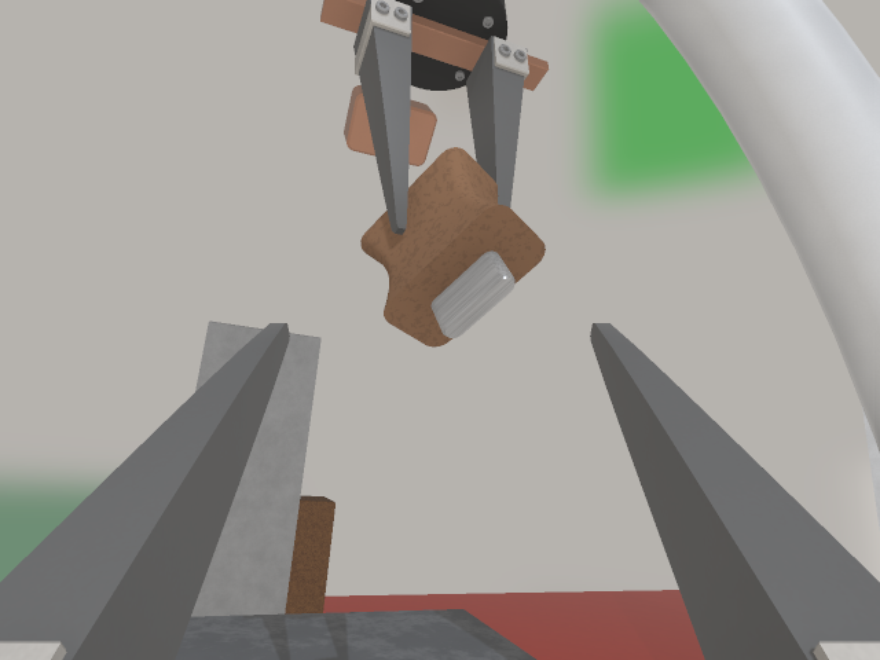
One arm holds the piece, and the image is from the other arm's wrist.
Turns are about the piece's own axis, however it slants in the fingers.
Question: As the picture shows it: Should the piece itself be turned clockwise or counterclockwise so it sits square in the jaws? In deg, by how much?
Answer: 29° counterclockwise
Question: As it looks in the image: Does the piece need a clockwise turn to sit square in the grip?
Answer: no
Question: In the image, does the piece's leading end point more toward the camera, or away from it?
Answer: toward
